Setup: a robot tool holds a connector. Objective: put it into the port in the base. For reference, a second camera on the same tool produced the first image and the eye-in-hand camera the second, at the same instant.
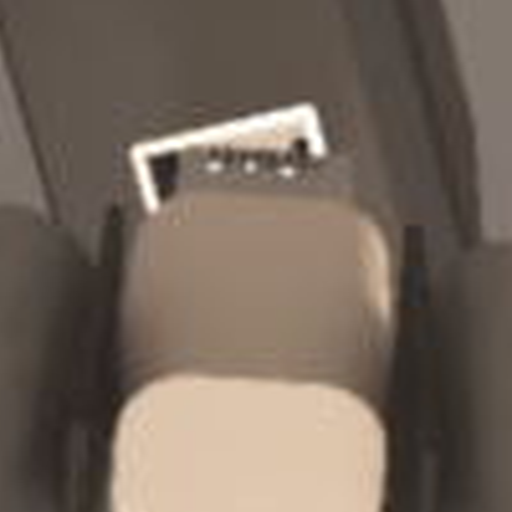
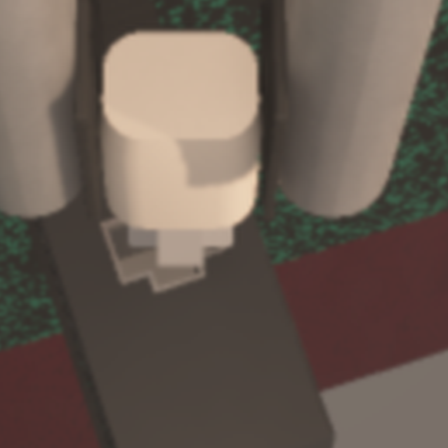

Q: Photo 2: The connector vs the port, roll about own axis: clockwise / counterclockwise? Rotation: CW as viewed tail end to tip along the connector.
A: clockwise

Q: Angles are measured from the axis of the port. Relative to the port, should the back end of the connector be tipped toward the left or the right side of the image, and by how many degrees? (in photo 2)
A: Toward the left side, 2 degrees

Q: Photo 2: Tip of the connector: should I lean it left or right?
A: Right.
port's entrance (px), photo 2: (163,236)

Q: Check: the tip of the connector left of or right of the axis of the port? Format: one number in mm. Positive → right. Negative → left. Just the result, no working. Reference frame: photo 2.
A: 2

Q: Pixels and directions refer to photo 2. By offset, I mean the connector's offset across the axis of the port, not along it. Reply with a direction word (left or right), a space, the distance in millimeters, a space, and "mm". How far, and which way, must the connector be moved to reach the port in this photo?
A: left 2 mm
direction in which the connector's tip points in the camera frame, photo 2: [0.00, 0.37, 0.93]
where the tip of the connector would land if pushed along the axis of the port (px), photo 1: (265,172)
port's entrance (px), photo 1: (235,179)
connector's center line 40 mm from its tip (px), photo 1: (249,462)

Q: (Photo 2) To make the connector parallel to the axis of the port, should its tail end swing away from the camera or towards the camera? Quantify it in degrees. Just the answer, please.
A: 0°

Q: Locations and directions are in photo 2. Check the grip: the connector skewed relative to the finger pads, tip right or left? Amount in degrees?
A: 0°
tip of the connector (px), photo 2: (180,220)
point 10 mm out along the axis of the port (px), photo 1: (227,235)
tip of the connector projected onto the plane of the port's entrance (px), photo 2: (181,230)
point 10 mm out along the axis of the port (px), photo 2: (160,209)
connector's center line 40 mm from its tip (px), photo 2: (180,90)
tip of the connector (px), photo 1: (263,192)
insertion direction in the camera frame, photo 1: [0.01, -0.24, 0.97]

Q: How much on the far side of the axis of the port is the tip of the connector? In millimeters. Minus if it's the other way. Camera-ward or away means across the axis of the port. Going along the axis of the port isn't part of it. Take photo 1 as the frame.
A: -1

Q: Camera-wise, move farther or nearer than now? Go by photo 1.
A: Farther
